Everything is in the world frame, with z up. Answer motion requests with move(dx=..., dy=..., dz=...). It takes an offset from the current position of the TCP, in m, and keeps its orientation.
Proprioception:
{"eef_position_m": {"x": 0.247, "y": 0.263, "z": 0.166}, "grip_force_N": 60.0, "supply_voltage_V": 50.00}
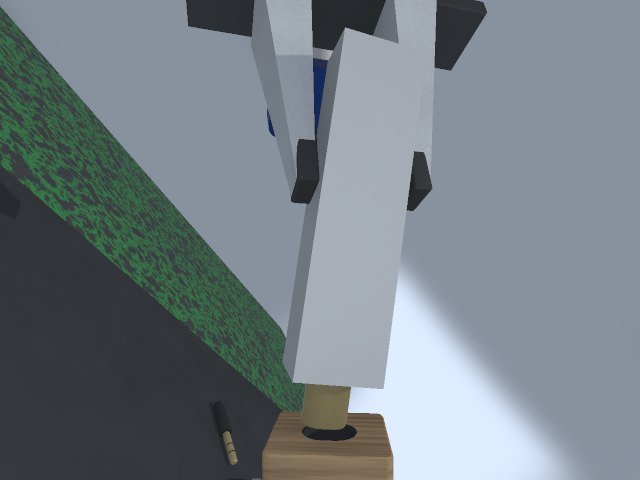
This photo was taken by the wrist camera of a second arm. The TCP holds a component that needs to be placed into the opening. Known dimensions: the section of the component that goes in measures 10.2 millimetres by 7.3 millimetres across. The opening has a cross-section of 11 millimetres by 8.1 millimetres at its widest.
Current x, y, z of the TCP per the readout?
{"x": 0.247, "y": 0.263, "z": 0.166}
